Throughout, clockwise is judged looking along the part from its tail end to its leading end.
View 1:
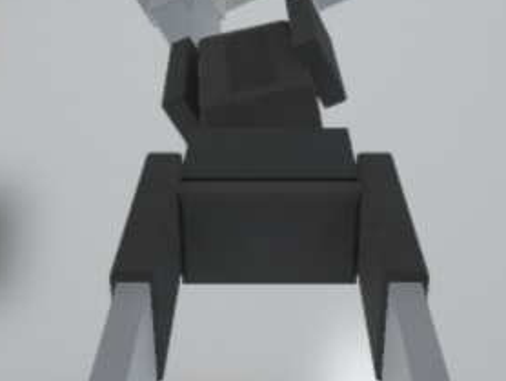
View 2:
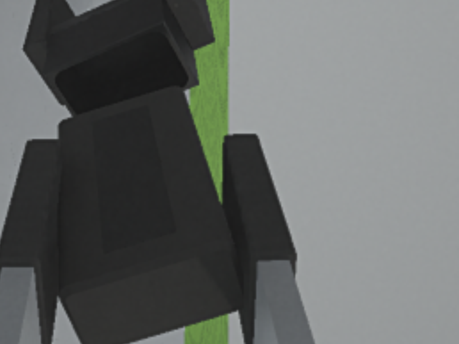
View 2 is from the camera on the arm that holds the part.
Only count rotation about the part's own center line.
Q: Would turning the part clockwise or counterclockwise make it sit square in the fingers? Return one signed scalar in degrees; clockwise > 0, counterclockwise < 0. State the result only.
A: 14.3
